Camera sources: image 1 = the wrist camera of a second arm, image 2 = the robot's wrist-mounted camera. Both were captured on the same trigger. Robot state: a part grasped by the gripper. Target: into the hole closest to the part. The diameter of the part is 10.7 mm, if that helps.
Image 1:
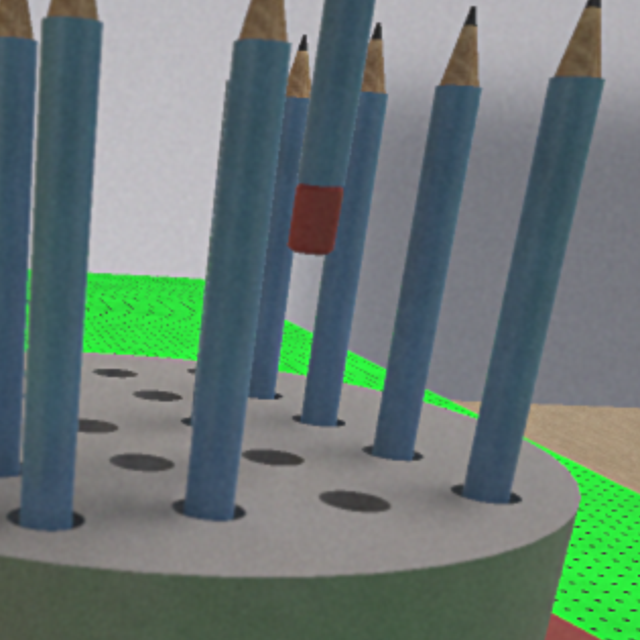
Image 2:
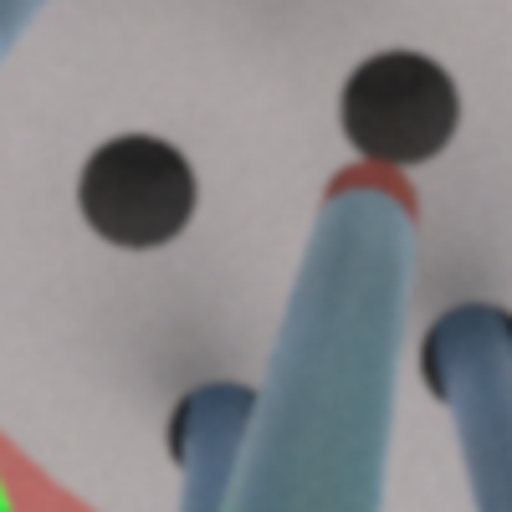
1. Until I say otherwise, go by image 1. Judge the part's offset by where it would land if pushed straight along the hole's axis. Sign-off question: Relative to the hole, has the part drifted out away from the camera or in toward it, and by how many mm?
In toward the camera, 5.9 mm
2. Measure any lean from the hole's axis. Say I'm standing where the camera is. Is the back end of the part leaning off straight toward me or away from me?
Toward
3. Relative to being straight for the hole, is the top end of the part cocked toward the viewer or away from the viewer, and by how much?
Toward the viewer, 6°
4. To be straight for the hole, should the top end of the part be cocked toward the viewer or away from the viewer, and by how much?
Away from the viewer, 6°
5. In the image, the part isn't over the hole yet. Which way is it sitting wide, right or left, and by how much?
Right, 2.1 mm
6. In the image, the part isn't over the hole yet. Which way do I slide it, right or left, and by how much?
Left, 2.1 mm
